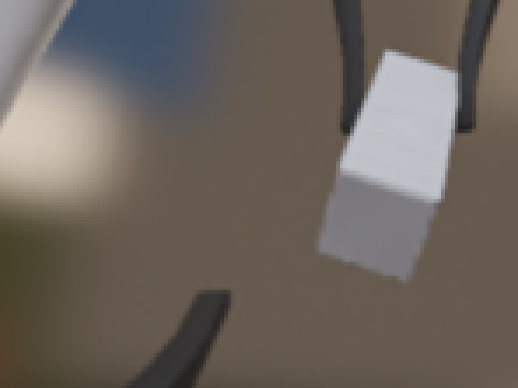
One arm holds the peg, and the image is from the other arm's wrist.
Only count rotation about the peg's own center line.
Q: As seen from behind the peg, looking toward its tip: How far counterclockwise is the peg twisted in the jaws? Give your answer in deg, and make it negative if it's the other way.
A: 22

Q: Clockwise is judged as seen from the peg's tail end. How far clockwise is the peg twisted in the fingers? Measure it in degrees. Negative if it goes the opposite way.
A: -22

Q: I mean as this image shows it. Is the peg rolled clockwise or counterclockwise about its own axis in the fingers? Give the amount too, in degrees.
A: Clockwise, 22°
